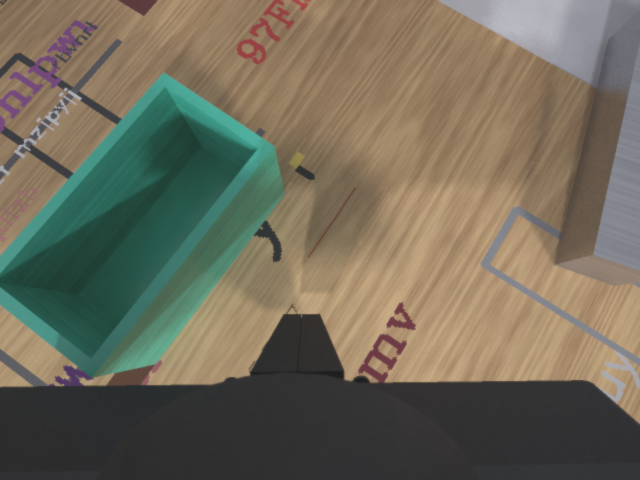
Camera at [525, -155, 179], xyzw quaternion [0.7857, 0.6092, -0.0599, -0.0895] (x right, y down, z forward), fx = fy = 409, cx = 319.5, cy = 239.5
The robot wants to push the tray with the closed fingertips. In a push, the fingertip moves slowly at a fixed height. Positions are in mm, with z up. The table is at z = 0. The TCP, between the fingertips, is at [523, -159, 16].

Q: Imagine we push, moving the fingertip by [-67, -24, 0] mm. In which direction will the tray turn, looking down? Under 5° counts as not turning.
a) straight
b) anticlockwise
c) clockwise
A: b

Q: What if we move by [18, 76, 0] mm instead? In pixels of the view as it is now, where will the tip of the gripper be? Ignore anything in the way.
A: [500, 326]

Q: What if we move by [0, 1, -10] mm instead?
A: [305, 328]

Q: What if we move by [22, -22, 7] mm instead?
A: [258, 406]

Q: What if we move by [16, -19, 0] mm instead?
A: [264, 384]

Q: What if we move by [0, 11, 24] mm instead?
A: [331, 321]

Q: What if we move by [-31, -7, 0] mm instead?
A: [267, 258]

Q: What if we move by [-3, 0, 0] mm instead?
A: [299, 322]
